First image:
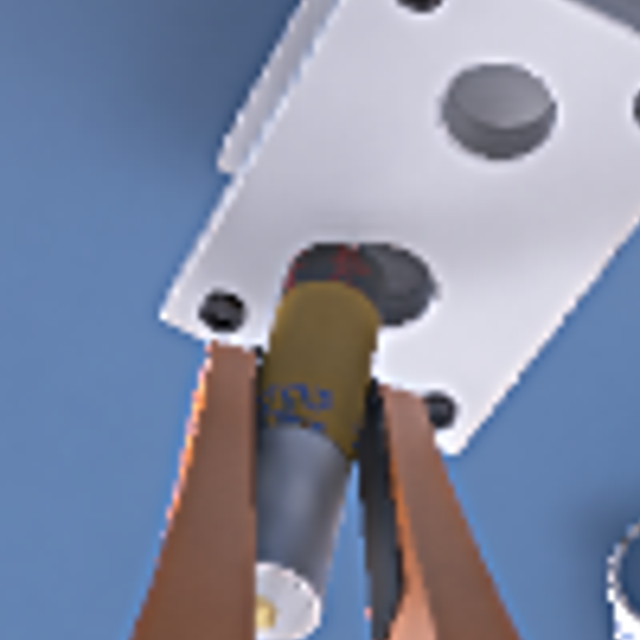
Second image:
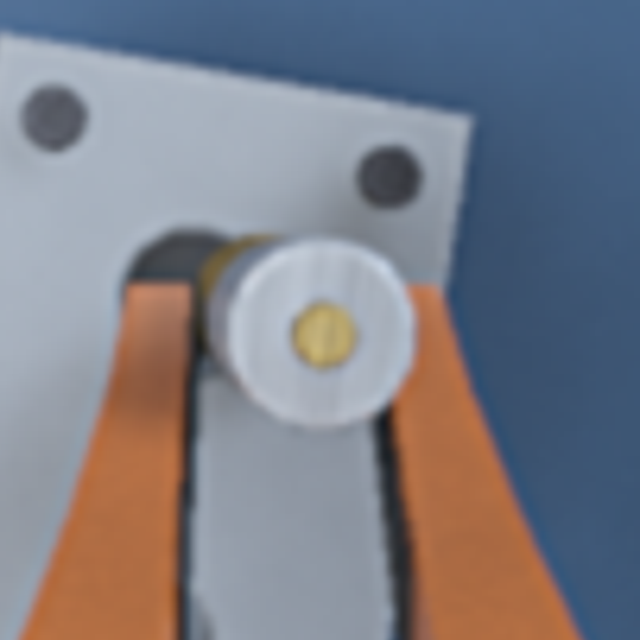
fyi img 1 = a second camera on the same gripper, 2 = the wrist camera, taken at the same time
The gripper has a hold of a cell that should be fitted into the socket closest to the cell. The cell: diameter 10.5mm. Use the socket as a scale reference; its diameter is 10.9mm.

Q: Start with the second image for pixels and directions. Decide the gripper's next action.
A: Shift the cell 4.6 mm left. Then guide it straight in.
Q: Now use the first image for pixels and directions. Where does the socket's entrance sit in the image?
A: (381,288)
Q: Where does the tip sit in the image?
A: (337,280)
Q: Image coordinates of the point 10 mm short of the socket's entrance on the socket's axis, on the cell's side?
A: (368,351)
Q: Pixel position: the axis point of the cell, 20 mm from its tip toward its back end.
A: (305,413)
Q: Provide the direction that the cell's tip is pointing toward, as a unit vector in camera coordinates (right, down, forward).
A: [0.19, -0.54, 0.82]
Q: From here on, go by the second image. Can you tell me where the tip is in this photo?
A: (255,305)
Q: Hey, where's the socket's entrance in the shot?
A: (193,304)
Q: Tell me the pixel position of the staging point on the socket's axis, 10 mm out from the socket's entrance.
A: (201,309)
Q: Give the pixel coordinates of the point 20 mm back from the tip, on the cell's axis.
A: (281,316)
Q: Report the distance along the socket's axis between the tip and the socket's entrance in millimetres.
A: 1.1 mm
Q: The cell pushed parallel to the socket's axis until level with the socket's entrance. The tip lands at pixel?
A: (254,305)
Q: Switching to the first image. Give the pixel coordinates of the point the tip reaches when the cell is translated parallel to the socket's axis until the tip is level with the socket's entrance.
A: (339,274)
